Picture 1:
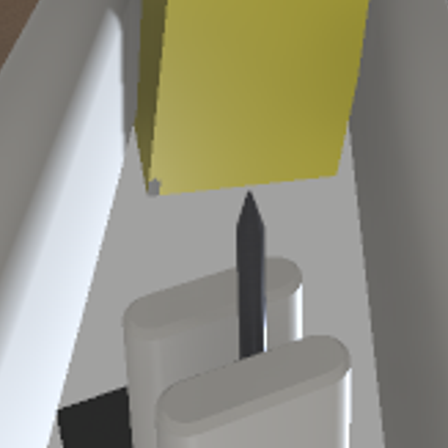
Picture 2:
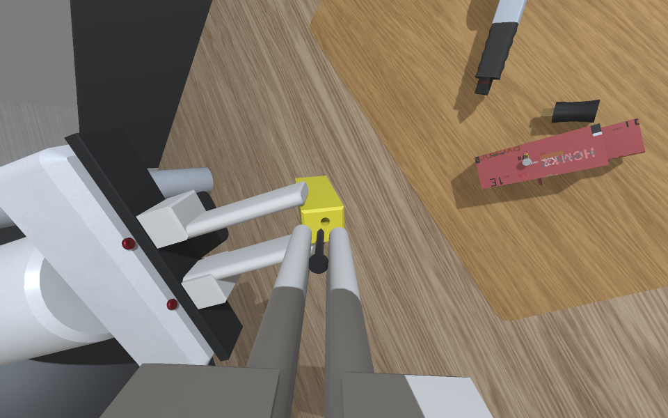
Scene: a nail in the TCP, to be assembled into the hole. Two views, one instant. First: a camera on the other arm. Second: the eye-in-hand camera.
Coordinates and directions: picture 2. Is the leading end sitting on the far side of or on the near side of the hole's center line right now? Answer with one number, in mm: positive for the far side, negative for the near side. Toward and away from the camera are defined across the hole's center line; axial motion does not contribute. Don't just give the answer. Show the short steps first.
Picture 2: leading end at (320, 228), hole at (325, 221)
Picture 1: leading end at (249, 192), hole at (245, 113)
Let g be the gap along the axis, d the offset away from picture 2's camera, and s the offset to the right in picture 2
s ≈ -2.5 mm
In picture 2 it looks 2.0 mm out along the axis: 0.45 g + 0.89 d + 0.02 s = 2.0
In picture 1 it looks 6.9 mm out along the axis: 0.75 g + 0.06 d - 0.66 s = 6.9
Solving: g = 7.1 mm, d = -1.3 mm
Answer: -1.3
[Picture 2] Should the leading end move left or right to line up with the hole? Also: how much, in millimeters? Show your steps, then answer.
Leading end at (320, 228), hole at (325, 221)
Gap along the axis ≈ 7.1 mm
Pushed straight in, it lands at (318, 221)
Its miss has a component of 6.2 px left
Scale that way ≈ 2.45 px/mm
Offset = 6.2 / 2.45 = 2.5 mm
Answer: 2.5 mm right
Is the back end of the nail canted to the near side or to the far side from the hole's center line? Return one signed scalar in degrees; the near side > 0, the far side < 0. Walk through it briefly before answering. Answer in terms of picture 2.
Leading end at (320, 228)
20 mm back along its center line: (319, 252)
If it were straight, that would be at (329, 257)
The difference has a component of 7.5 px to the near side
At about 2.7 px/mm, that's 7.5 / 2.7 = 2.8 mm
Its back end leans asin(2.8 / 20) = 8° that way, so its leading end points to the far side
Answer: 8
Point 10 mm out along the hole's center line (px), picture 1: (233, 192)
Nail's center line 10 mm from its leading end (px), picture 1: (251, 277)
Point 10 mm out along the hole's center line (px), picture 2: (329, 233)
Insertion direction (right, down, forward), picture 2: [-0.18, -0.38, 0.91]
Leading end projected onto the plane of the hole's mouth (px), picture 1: (258, 134)
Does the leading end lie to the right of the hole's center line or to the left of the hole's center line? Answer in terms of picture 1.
Right
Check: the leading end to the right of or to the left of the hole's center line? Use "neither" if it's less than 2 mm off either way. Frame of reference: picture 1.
neither
